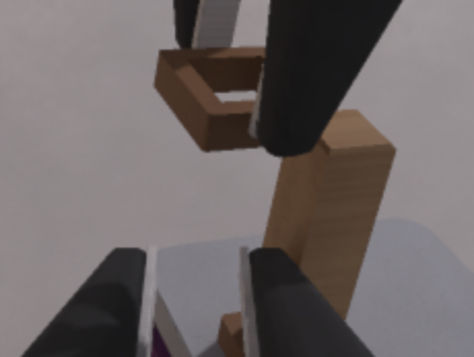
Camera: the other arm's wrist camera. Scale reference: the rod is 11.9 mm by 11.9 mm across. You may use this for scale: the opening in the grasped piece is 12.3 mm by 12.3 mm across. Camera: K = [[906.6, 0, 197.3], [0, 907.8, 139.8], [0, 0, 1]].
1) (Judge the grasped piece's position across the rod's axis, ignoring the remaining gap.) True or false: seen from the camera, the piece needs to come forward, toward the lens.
False
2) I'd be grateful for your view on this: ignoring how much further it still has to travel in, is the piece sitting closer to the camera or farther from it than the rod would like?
closer
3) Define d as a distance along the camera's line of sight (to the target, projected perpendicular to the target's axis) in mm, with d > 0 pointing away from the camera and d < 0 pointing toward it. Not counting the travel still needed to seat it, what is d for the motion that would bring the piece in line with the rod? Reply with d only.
10.0
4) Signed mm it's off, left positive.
16.1 mm
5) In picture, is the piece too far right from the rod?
No
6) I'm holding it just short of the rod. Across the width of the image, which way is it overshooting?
To the left.
